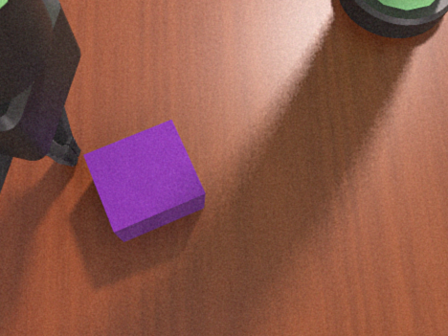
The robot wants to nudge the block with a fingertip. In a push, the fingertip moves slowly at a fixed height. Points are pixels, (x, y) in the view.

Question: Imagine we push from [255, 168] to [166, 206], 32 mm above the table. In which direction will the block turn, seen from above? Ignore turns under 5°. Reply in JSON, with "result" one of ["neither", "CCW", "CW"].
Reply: {"result": "CW"}
